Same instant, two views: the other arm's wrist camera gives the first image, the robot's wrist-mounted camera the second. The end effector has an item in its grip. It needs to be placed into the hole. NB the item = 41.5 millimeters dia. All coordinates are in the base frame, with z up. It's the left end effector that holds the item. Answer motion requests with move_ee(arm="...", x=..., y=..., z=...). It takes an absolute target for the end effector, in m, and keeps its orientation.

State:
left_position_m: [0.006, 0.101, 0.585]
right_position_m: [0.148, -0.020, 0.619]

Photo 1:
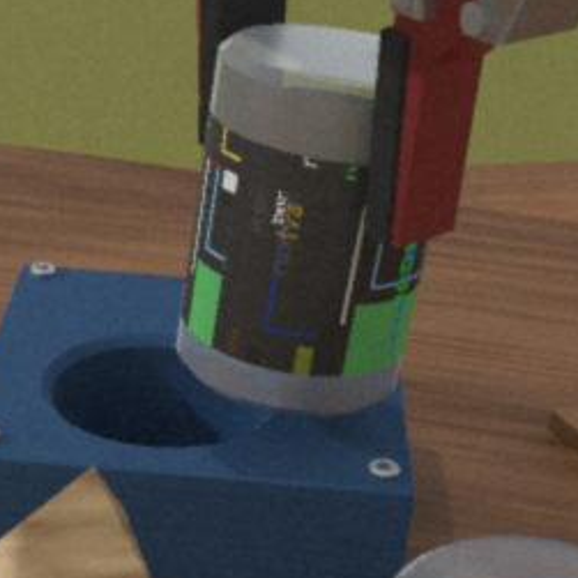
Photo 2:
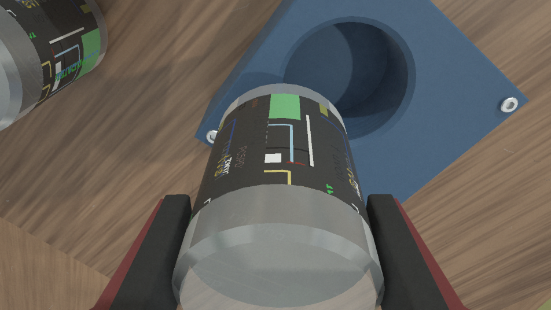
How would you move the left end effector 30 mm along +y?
move_ee(arm="left", x=0.006, y=0.131, z=0.585)
